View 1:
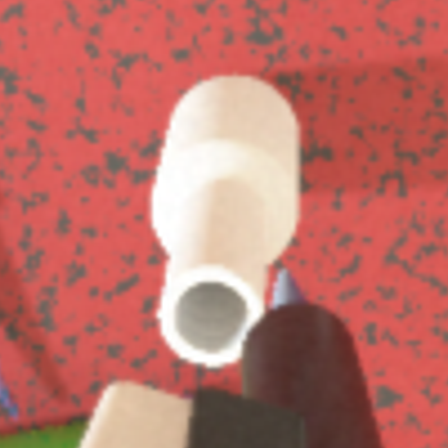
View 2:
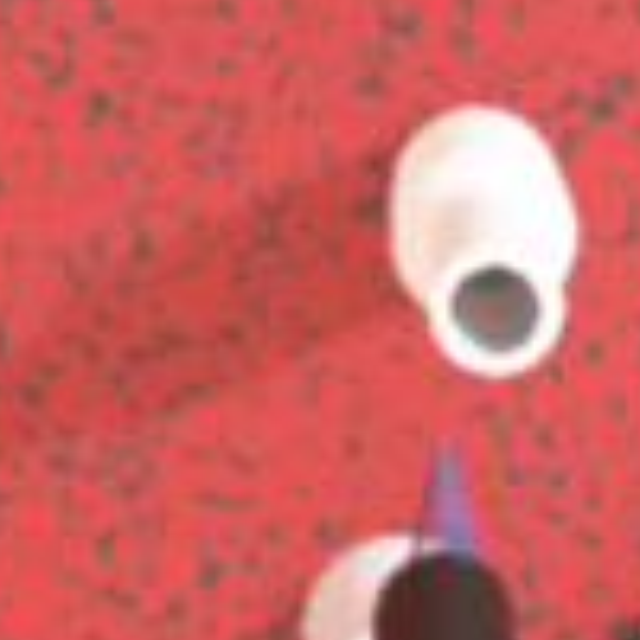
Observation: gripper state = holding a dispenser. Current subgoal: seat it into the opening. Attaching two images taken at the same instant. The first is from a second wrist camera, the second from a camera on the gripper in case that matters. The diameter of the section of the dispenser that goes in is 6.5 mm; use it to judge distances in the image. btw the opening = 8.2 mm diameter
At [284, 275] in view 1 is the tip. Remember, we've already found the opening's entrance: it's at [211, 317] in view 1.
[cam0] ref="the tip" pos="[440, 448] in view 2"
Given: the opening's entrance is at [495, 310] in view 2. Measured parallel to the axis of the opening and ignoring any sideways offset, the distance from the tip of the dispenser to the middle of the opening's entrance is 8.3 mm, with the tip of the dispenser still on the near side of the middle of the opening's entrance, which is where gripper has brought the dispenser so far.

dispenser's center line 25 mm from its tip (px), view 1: [295, 338]
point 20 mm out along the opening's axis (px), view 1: [202, 391]
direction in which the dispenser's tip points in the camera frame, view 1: [-0.01, -0.11, 0.99]
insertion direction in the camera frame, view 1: [0.04, -0.23, 0.97]
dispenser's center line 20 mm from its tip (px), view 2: [441, 547]
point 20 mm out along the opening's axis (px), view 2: [503, 362]
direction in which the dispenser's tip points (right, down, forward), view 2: [0.04, -0.34, 0.94]
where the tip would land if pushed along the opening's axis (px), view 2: [439, 423]
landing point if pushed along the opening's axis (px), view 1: [285, 248]
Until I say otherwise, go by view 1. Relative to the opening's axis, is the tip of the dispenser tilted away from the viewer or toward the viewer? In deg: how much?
6.8° away
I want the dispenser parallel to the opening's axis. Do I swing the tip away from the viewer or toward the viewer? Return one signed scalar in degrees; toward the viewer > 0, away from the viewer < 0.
+6.8
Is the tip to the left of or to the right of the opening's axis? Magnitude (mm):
7 mm right
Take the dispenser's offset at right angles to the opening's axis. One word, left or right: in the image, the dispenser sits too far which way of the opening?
right
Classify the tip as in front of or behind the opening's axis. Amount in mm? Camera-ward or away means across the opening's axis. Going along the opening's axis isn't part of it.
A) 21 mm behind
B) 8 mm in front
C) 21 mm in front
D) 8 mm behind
B
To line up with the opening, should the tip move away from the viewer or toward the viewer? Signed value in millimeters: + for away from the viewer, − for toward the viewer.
+8
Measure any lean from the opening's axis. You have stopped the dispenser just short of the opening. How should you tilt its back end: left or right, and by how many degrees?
Left, 2.1°
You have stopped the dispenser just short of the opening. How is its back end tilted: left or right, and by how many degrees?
Right, 2.1°
